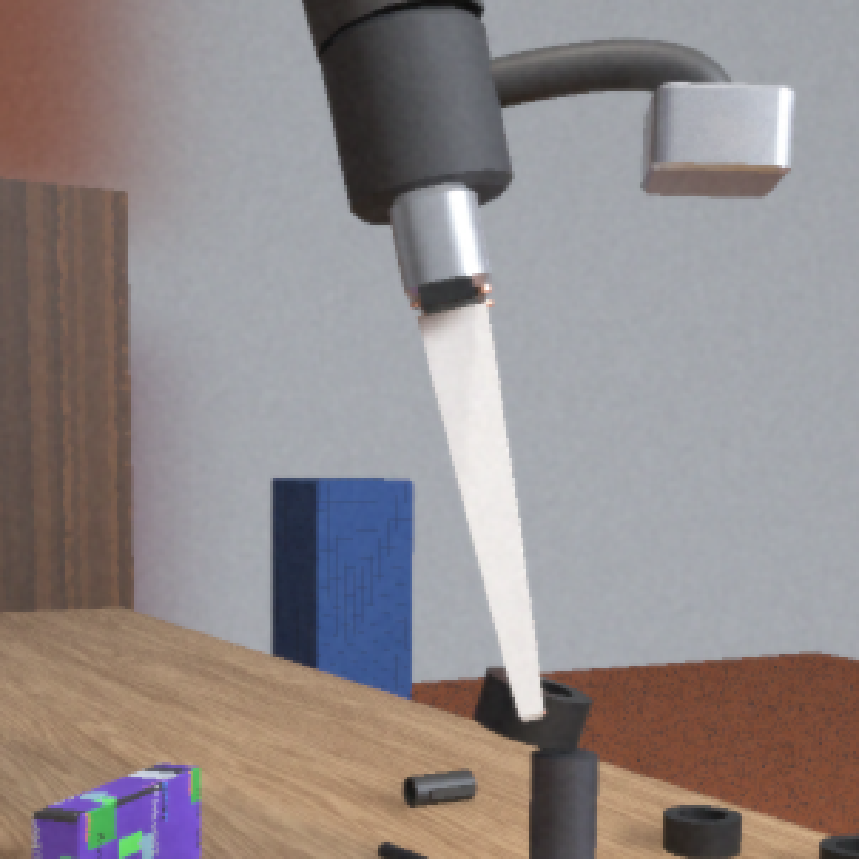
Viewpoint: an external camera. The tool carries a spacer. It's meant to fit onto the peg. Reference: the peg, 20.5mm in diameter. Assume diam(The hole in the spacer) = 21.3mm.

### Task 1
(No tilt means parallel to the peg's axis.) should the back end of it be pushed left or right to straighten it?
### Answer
left
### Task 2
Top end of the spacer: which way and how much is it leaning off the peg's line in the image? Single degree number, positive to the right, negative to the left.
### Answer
15°
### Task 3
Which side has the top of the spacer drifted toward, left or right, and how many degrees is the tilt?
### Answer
Right, 15°
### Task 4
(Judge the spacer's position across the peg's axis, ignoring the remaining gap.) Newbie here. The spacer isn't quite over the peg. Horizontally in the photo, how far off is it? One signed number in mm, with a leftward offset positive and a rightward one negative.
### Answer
+12.3 mm
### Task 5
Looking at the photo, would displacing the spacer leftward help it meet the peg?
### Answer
No
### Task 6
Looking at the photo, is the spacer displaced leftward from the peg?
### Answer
Yes
